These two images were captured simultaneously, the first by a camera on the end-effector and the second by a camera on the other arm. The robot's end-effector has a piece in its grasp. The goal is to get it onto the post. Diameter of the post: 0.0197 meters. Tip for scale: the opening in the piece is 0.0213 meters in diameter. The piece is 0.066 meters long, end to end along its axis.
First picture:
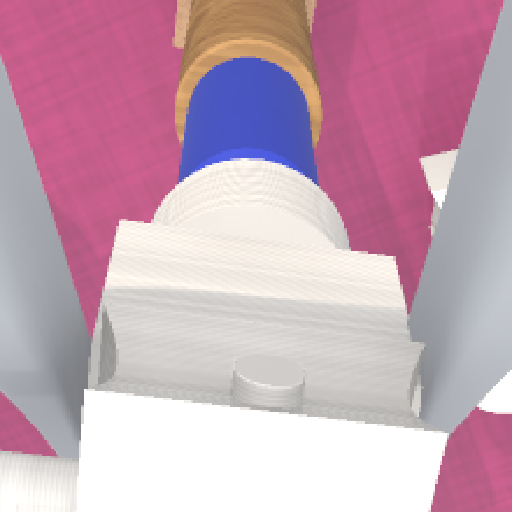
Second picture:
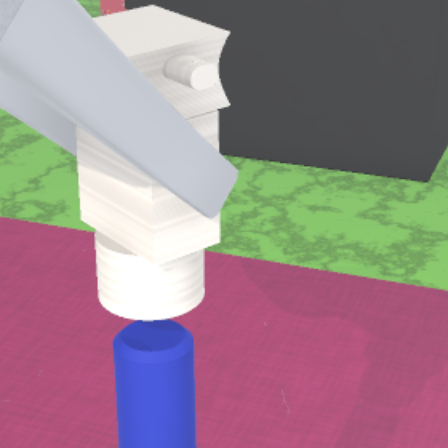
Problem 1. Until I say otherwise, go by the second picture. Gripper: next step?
It's lined up and straight, so push it straight on.
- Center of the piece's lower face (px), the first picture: (247, 260)
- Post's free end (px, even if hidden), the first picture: (248, 228)
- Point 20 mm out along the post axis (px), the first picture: (247, 288)
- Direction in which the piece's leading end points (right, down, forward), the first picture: [-0.03, -0.57, 0.82]
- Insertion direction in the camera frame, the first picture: [-0.03, -0.57, 0.82]
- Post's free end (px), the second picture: (153, 334)
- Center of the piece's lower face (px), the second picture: (151, 294)
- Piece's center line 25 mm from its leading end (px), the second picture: (147, 199)
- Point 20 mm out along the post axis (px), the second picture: (150, 261)
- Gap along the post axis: 11.1 mm
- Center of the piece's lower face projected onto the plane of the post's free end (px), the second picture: (153, 334)
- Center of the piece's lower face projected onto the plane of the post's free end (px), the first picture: (248, 228)
